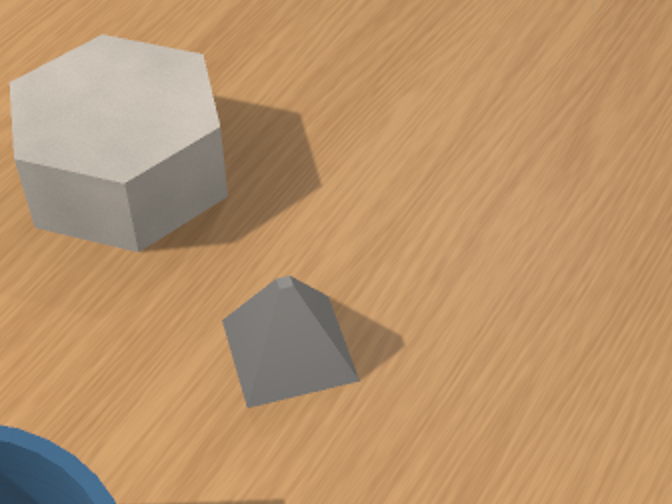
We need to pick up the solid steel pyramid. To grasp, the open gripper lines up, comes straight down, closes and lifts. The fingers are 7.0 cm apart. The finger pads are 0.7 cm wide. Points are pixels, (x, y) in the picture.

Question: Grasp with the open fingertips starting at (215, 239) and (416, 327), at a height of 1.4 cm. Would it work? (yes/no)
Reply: no
